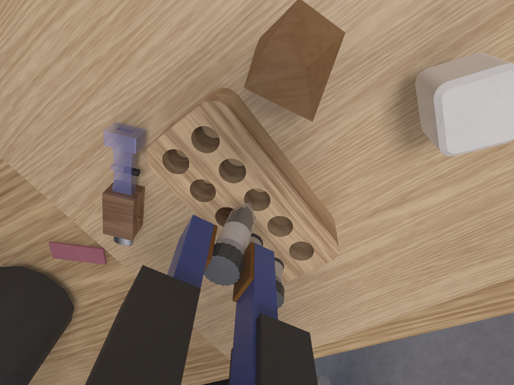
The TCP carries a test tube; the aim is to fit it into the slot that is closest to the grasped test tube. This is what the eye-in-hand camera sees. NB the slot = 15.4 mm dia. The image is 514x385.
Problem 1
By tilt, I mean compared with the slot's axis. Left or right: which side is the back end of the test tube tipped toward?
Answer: Left

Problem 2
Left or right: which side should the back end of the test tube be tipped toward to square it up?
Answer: Right

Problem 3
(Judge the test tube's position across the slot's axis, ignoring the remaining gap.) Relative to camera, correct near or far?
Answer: Far

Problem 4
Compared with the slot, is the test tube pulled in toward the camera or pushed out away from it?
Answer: Pulled in

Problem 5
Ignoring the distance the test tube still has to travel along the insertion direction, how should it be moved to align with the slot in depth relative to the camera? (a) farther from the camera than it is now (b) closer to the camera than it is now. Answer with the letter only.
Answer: a

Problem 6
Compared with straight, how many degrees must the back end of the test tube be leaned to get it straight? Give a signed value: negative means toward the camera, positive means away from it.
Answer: -3°

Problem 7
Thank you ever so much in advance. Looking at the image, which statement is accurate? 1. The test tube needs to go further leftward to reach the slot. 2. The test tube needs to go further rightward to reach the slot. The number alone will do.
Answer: 2

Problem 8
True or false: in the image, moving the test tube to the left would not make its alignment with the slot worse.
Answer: False

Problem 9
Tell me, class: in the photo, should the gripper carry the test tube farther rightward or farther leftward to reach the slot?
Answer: It should carry it farther rightward.
